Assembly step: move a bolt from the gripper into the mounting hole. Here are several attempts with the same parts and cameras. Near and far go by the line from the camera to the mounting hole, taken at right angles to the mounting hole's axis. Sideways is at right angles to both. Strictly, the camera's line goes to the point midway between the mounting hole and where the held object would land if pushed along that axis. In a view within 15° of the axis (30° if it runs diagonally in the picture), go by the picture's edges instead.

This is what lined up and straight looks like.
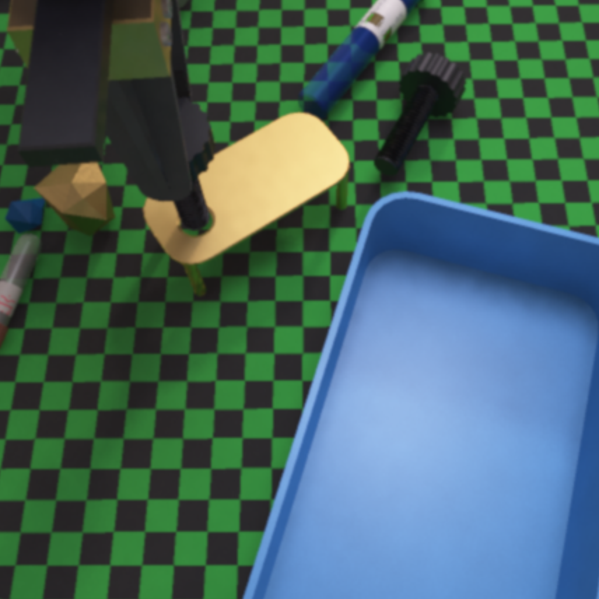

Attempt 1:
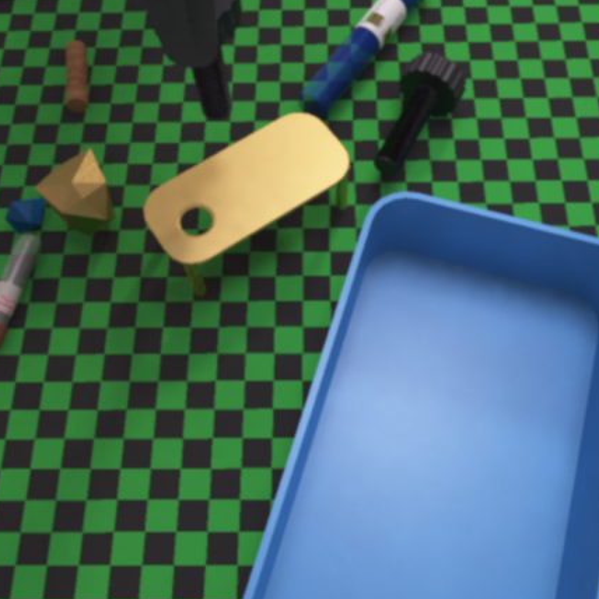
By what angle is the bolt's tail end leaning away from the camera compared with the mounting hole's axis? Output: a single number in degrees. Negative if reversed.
0.0
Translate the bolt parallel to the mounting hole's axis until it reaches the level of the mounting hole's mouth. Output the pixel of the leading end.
x=227, y=153
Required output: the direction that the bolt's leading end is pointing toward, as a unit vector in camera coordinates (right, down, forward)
[0.02, 0.39, 0.92]

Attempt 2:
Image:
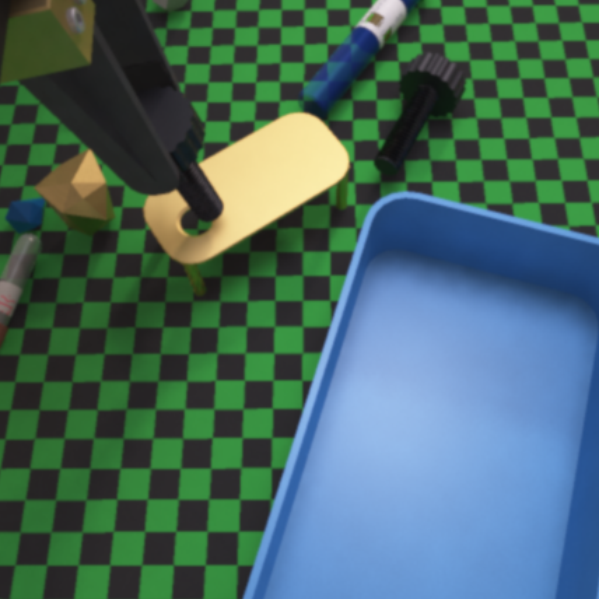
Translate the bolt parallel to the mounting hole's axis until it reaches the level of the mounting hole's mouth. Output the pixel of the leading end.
x=212, y=218
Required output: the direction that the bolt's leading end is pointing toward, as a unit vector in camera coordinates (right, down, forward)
[0.21, 0.37, 0.91]

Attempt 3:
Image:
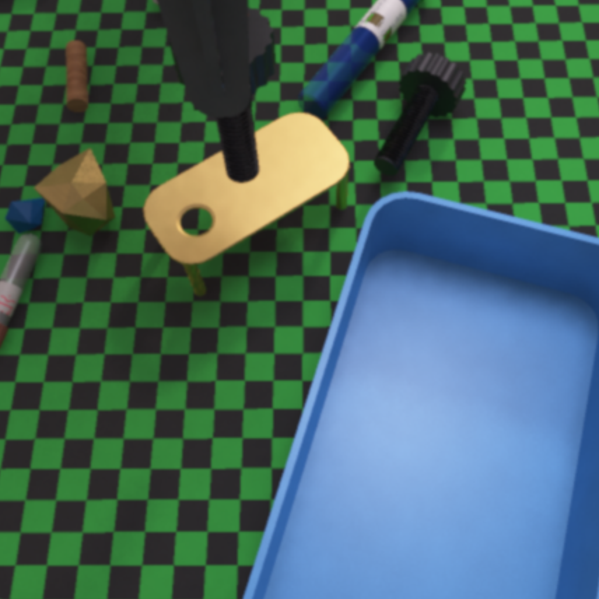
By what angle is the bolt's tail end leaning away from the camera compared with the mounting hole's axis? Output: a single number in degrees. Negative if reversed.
7.7
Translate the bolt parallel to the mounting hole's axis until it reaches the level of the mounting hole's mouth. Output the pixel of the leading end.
x=253, y=226
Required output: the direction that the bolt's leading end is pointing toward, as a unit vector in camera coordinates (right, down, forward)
[0.03, 0.52, 0.86]

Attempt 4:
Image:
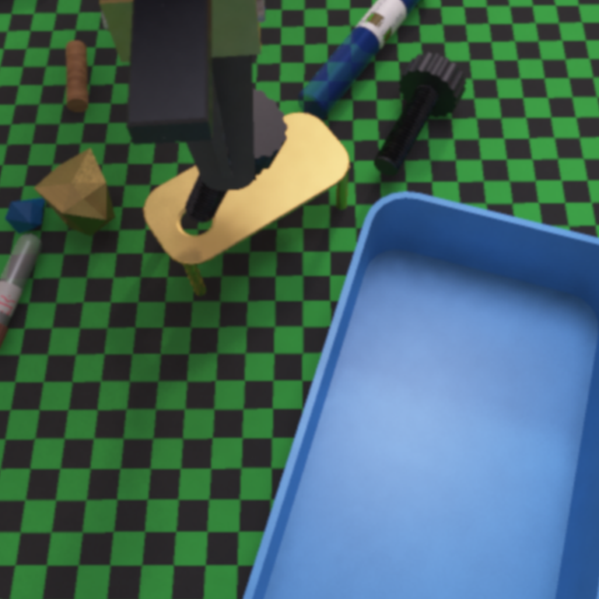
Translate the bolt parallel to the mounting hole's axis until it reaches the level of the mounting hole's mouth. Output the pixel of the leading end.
x=204, y=226
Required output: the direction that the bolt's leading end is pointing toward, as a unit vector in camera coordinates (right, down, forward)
[-0.39, 0.40, 0.83]

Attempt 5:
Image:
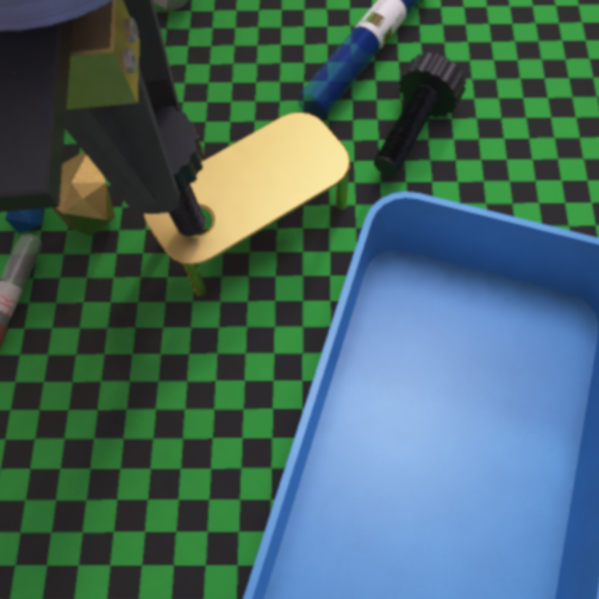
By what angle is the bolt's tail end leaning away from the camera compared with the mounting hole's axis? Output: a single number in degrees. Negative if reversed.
-1.4
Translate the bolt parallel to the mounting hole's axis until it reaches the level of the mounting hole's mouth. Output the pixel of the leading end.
x=192, y=229
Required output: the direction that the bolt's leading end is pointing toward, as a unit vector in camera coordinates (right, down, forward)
[0.06, 0.35, 0.93]

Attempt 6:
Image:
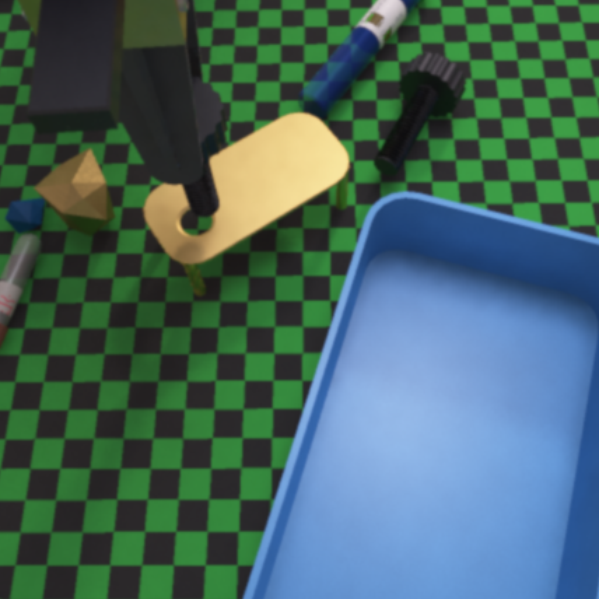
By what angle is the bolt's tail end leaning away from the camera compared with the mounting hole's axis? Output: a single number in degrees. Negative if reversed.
0.0
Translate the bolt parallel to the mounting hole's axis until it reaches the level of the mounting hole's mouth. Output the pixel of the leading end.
x=209, y=219
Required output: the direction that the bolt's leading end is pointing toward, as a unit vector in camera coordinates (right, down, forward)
[0.02, 0.39, 0.92]

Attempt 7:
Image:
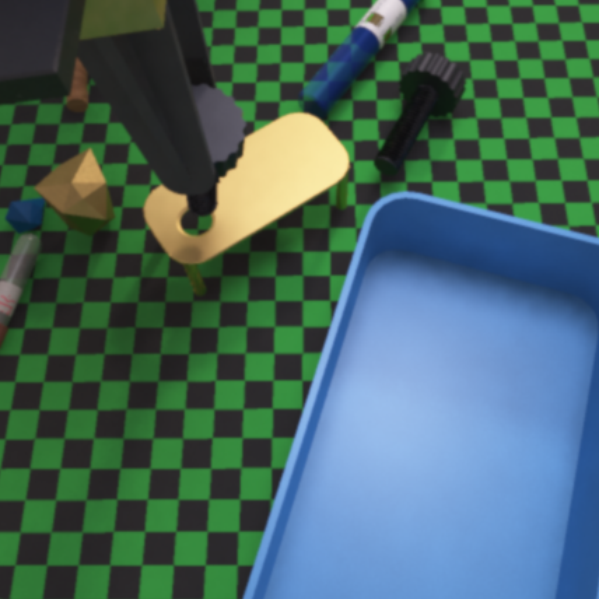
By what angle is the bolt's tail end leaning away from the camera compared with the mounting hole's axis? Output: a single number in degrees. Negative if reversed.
-8.1
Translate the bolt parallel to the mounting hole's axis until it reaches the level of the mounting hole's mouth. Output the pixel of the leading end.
x=207, y=219
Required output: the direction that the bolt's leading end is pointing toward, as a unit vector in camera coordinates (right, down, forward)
[-0.12, 0.30, 0.95]
